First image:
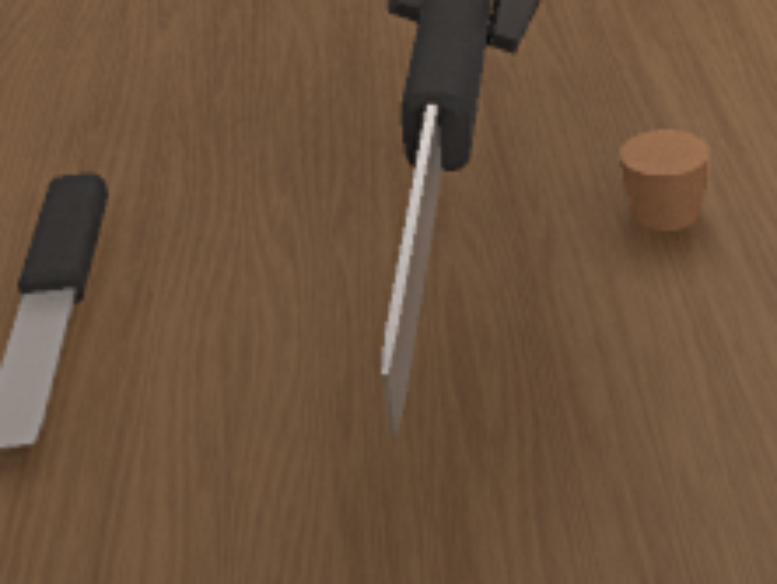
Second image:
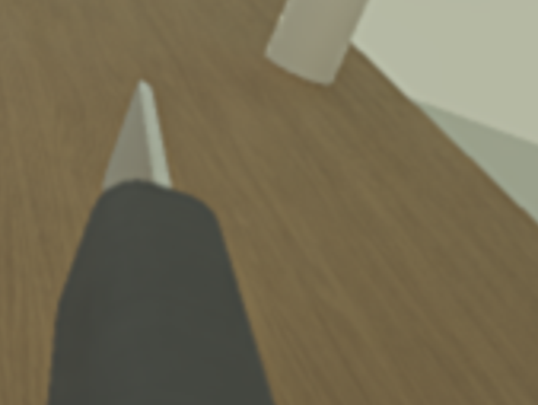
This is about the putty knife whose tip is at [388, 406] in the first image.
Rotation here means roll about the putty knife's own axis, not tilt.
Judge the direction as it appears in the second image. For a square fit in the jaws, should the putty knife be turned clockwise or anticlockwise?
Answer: anticlockwise

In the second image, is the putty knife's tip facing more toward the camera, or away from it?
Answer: away
